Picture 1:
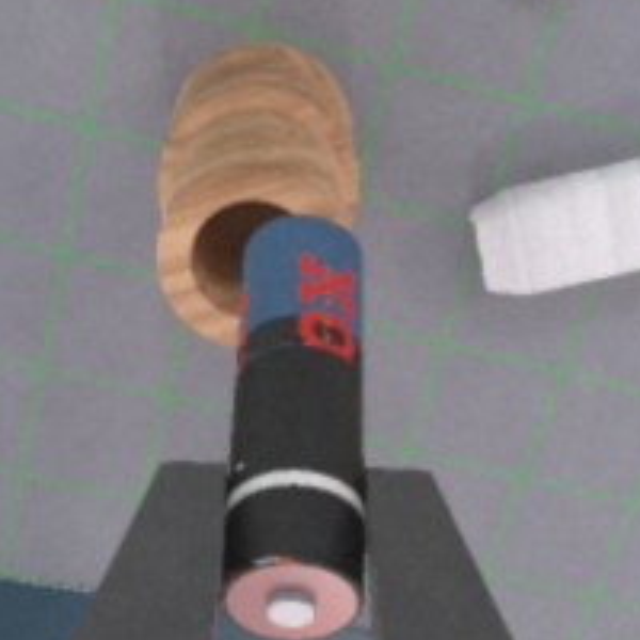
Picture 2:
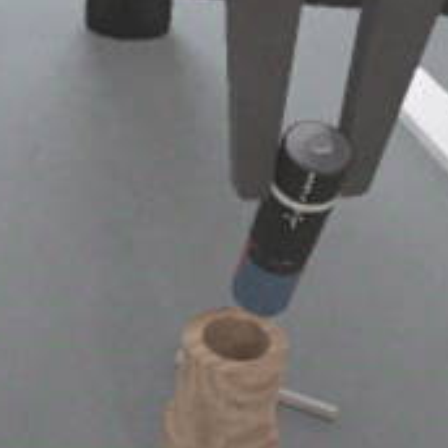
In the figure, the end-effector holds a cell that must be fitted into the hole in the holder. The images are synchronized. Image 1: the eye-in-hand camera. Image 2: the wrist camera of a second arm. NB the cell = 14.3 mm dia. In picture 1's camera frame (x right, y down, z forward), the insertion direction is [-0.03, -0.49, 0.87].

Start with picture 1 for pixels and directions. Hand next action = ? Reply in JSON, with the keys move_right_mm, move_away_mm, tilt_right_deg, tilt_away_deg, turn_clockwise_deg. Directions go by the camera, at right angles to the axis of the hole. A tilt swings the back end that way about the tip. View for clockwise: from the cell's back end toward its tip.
{"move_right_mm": -6.1, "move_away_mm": 4.6, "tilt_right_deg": 1, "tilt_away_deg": -20, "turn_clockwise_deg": 0}
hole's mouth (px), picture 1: [254, 261]
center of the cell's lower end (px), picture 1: [303, 258]
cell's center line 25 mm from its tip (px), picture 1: [298, 413]
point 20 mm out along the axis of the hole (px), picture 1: [249, 327]
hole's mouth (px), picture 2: [235, 338]
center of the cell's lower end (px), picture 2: [260, 292]
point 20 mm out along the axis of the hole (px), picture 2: [247, 268]
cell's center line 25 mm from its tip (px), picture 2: [286, 226]
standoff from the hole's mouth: 10 mm
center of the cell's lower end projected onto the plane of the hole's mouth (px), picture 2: [254, 324]
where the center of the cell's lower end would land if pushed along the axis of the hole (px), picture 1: [303, 229]
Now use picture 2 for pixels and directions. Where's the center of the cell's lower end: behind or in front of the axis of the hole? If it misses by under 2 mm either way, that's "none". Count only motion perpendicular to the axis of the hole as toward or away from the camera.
behind
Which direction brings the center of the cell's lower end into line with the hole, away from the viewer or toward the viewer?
toward
